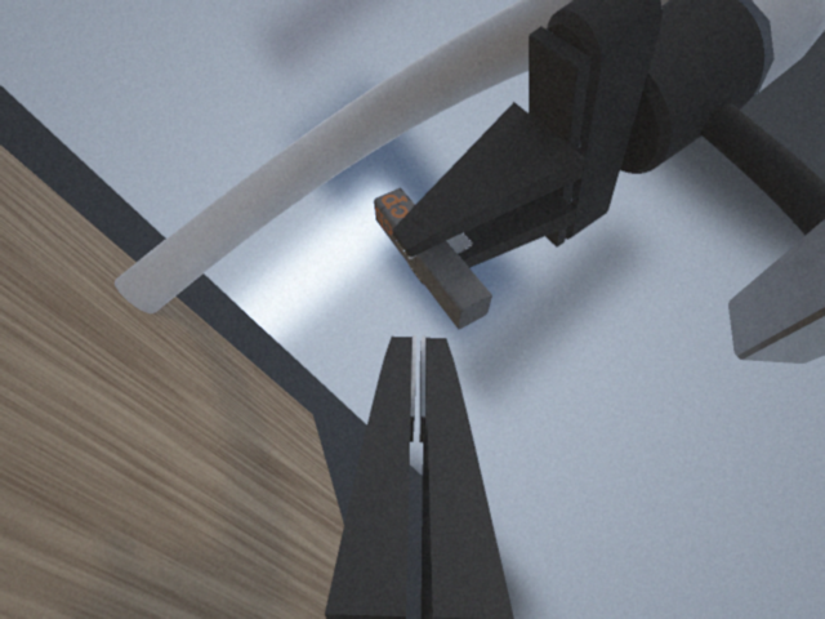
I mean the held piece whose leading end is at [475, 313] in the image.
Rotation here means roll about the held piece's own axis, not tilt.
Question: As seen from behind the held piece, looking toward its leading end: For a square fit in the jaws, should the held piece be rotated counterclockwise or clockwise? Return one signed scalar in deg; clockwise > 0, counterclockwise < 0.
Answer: +16

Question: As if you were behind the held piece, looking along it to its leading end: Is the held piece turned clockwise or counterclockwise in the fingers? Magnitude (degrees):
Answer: counterclockwise, 16°

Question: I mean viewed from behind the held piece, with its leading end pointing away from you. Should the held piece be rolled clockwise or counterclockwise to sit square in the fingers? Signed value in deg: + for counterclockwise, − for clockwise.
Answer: -16
